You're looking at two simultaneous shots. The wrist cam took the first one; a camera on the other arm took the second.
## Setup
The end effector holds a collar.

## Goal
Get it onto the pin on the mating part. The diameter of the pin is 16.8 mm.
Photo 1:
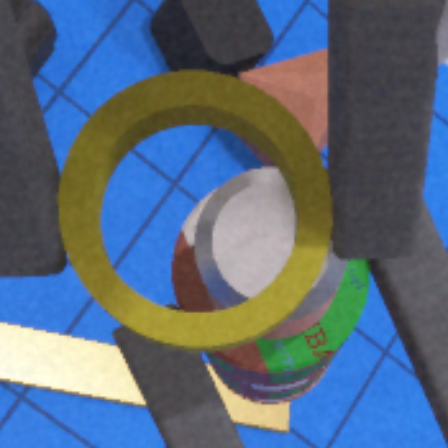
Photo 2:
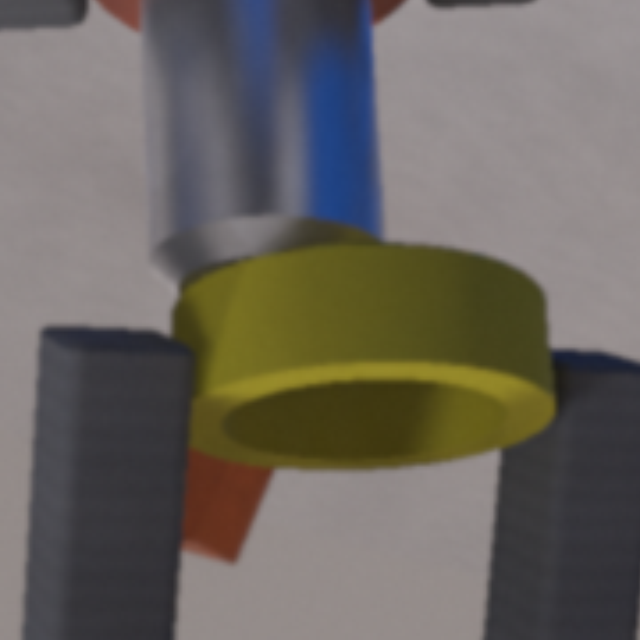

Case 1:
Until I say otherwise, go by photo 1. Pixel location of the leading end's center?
(199, 223)

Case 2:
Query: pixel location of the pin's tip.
(272, 243)

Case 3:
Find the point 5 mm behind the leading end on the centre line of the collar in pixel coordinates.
(197, 215)

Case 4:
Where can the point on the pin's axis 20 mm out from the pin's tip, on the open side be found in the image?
(273, 209)

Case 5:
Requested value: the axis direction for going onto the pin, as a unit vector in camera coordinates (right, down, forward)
[-0.09, -0.06, 0.99]

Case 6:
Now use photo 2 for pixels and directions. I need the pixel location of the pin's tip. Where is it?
(269, 286)

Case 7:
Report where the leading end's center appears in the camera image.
(360, 310)

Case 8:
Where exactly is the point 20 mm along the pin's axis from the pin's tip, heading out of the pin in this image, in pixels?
(283, 565)

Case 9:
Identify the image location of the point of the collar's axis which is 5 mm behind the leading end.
(363, 375)

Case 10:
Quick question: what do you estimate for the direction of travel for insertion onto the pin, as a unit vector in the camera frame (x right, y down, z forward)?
[-0.08, -0.96, 0.26]

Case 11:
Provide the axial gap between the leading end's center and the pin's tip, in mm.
0.5 mm

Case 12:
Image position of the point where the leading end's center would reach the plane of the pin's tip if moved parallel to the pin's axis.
(359, 304)

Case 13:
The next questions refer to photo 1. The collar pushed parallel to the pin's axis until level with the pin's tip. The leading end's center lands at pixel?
(199, 224)

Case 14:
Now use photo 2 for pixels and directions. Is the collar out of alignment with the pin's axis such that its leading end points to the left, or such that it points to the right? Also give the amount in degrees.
Right, 0.9 deg

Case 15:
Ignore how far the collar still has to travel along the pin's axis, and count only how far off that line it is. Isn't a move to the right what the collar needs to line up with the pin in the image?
No

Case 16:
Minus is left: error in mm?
6.4 mm

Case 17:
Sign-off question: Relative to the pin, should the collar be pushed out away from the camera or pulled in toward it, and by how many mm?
In toward the camera, 4.8 mm

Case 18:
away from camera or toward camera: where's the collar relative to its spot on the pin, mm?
away from camera, 4.8 mm

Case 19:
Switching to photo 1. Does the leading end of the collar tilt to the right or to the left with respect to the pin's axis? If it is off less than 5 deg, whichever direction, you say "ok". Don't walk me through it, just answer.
ok

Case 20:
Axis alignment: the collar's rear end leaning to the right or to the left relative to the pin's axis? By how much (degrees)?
Right, 1.3 deg

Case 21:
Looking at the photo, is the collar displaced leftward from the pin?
Yes
